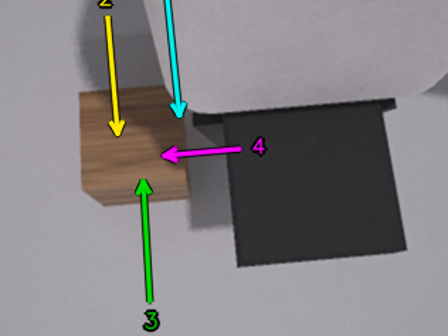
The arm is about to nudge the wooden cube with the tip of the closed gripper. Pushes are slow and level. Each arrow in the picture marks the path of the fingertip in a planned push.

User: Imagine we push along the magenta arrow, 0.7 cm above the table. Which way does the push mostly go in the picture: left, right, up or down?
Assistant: left

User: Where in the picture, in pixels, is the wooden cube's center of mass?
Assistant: (138, 149)

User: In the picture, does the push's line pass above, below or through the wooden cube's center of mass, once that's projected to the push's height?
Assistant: Through it

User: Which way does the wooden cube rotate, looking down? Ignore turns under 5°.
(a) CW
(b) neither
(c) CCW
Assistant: b
